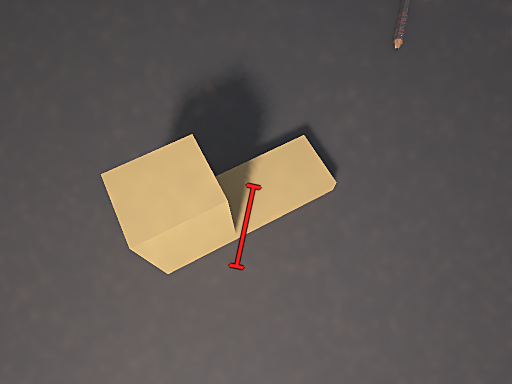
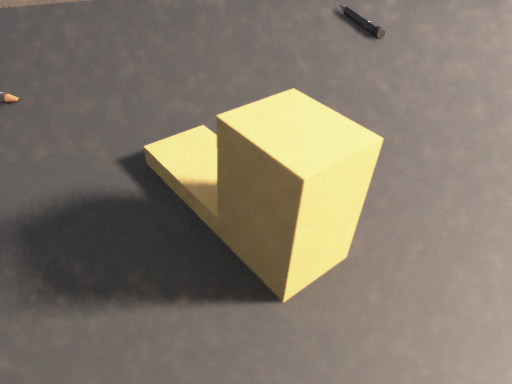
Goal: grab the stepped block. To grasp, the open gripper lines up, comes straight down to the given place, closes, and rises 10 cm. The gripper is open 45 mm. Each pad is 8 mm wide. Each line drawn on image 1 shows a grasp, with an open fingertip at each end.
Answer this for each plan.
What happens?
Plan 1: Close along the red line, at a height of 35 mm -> The fingers miss it, and close on air.
